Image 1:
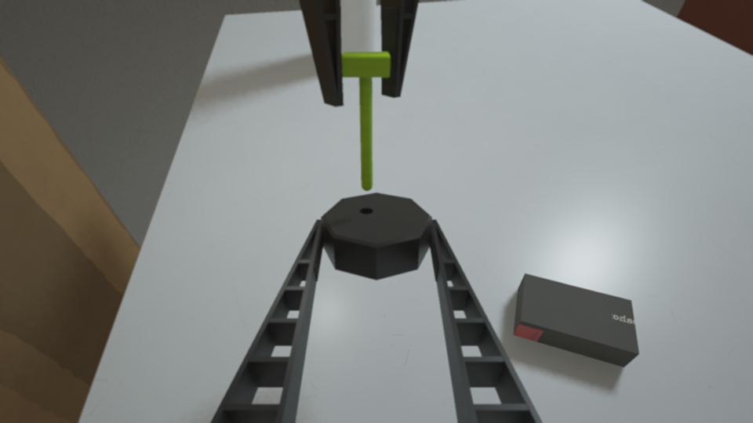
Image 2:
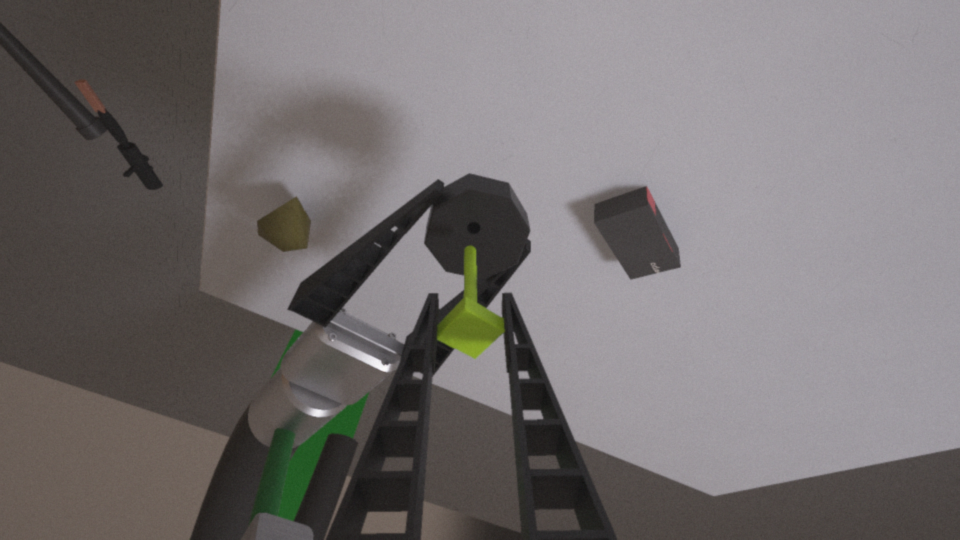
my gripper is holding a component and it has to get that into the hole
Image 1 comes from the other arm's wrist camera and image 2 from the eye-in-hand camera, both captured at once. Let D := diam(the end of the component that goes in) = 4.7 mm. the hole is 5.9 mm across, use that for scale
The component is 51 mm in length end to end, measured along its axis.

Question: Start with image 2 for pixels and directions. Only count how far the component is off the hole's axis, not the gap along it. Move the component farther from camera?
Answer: No
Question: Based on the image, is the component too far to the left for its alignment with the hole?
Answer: Yes
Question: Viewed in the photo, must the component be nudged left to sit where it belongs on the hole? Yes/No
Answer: No
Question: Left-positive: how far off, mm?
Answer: 1.6 mm
